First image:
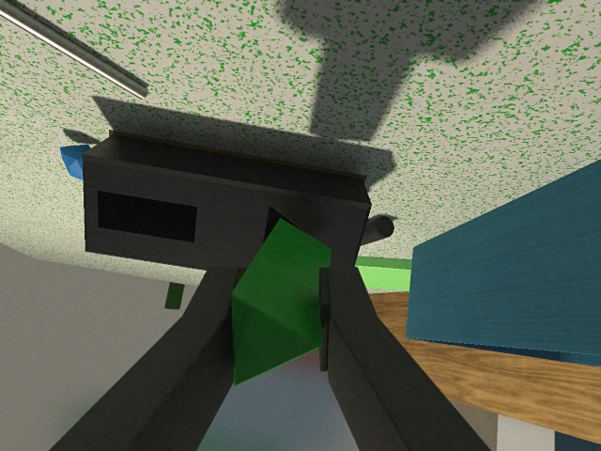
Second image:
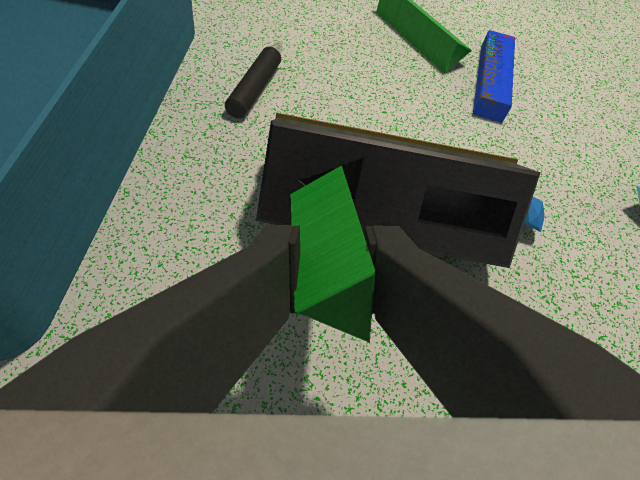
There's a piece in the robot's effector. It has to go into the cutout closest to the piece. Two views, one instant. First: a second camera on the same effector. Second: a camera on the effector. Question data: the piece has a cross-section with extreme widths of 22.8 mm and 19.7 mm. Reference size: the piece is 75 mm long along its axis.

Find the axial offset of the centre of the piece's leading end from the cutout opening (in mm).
7.5 mm

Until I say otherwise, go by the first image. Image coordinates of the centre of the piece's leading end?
(297, 247)

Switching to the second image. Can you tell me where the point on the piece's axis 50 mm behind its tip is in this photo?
(336, 258)

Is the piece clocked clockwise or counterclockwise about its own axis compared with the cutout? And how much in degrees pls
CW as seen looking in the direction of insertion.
counterclockwise, 11 degrees

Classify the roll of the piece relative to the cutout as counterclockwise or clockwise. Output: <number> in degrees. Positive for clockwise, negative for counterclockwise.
-11

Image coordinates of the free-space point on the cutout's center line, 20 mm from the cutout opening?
(337, 197)

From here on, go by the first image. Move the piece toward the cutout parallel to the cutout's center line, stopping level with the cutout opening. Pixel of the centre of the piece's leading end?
(297, 238)

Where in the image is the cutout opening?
(284, 239)

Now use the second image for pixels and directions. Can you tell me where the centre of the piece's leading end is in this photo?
(324, 192)

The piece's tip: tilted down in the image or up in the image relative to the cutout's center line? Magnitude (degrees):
up, 12 degrees

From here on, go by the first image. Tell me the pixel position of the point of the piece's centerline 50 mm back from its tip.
(278, 298)

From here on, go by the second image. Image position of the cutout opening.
(337, 187)

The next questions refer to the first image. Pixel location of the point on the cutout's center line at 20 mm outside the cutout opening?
(282, 265)

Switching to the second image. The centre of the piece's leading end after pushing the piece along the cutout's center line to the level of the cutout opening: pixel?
(324, 189)

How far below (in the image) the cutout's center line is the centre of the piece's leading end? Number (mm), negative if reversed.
0.7

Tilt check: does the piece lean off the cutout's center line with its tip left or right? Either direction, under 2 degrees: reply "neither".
left

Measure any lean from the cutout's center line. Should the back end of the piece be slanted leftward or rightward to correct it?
It should be slanted leftward.
